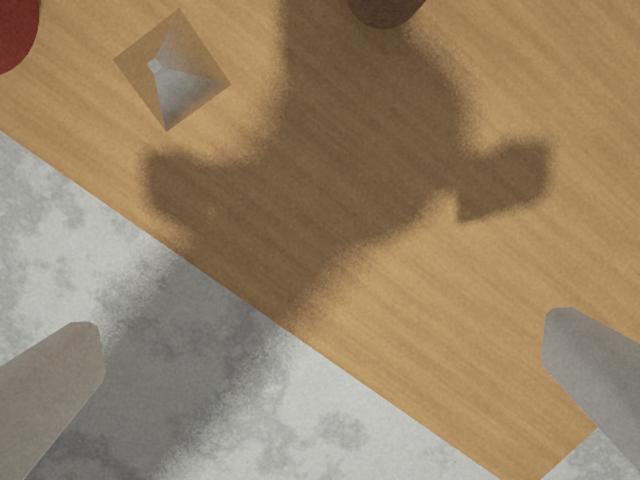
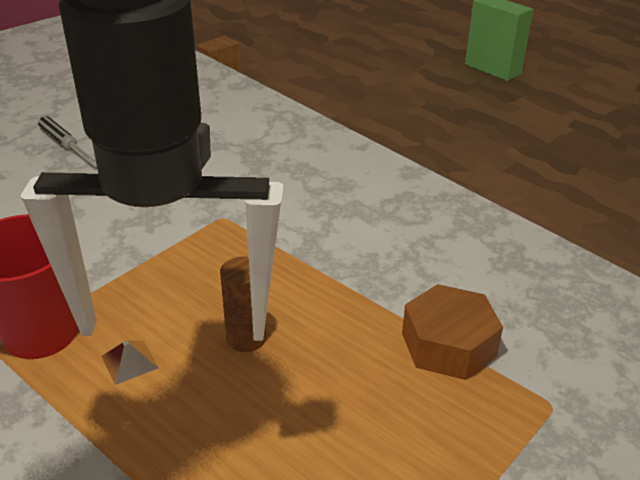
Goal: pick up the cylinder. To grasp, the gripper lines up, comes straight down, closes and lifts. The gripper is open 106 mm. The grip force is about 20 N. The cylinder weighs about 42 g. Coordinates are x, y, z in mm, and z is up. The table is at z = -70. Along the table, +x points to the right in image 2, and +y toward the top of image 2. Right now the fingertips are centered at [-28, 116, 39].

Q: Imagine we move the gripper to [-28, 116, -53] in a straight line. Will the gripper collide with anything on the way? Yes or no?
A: No
